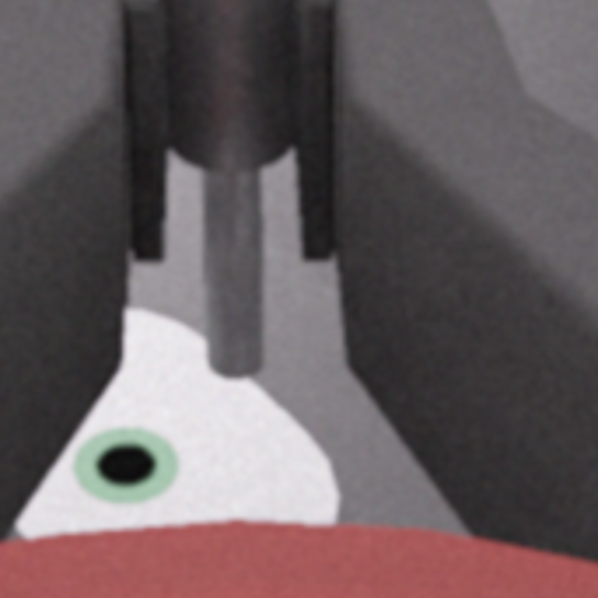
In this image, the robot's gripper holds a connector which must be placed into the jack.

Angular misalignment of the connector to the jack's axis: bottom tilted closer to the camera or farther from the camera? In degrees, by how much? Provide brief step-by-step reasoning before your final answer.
If it were straight, the connector would be seen about 47° from end-on
It's seen about 54° from end-on
Its back end leans 54 - 47 = 7° farther from the camera, so its bottom points closer to the camera
So: Closer, 7 degrees
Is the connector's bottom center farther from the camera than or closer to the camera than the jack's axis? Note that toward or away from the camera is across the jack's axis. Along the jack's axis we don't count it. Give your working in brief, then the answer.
Bottom at (235, 369), jack at (126, 465)
Gap along the axis ≈ 11.9 mm
Pushed straight in, it lands at (233, 495)
Its miss has a component of 30.5 px closer to the camera
Scale that way ≈ 10.36 px/mm
Offset = 30.5 / 10.36 = 2.9 mm
So: Closer
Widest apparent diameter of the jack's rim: 63 px
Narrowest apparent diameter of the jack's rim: 46 px
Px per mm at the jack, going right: 13.9
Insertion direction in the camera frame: [0.00, 0.85, 0.52]
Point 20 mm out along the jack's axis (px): (122, 249)
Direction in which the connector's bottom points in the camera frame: [0.02, 0.91, 0.42]
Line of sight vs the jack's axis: 45 degrees
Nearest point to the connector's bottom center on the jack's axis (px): (123, 340)
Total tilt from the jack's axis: 7 degrees
